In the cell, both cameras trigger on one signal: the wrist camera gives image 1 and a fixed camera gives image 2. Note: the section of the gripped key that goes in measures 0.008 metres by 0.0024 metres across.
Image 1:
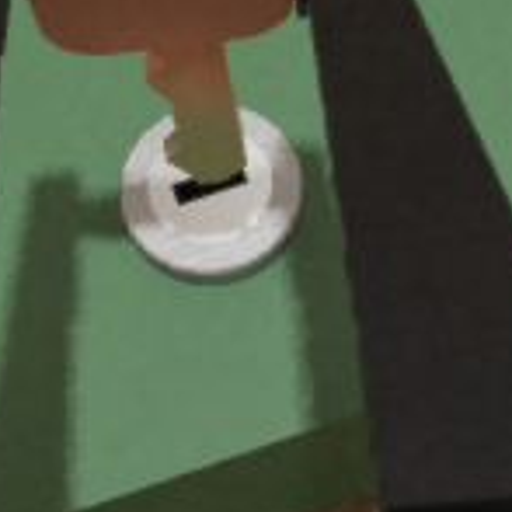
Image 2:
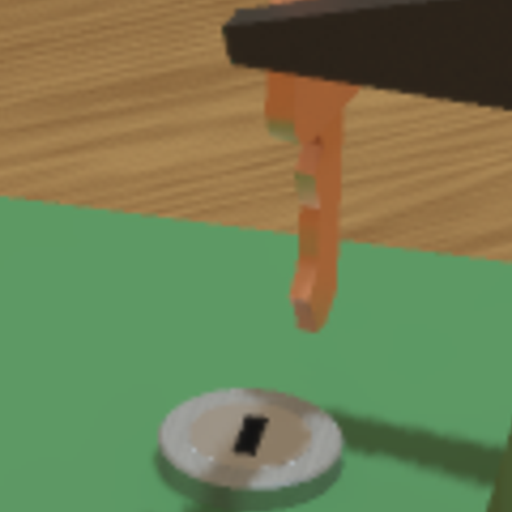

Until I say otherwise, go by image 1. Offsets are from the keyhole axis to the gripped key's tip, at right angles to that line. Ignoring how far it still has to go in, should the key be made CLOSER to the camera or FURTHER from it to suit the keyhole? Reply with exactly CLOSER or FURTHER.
FURTHER

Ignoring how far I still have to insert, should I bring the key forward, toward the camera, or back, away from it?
I should bring it back.

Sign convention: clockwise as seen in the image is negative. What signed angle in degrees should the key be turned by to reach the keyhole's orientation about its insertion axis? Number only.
13

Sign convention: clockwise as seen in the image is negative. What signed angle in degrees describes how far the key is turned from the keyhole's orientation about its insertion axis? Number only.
-13

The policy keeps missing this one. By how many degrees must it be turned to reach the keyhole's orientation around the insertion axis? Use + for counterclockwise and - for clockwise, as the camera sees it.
13°
